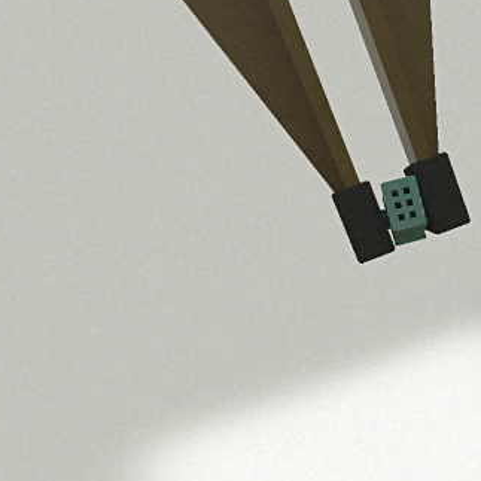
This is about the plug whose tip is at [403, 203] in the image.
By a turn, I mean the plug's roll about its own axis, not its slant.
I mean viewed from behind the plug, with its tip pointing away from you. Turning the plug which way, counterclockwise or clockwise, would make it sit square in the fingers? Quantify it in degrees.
Clockwise, 6°
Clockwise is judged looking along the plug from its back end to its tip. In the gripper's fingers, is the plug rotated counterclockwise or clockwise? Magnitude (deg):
Counterclockwise, 6°
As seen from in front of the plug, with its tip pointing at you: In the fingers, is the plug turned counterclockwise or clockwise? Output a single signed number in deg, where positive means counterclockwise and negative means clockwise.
-6
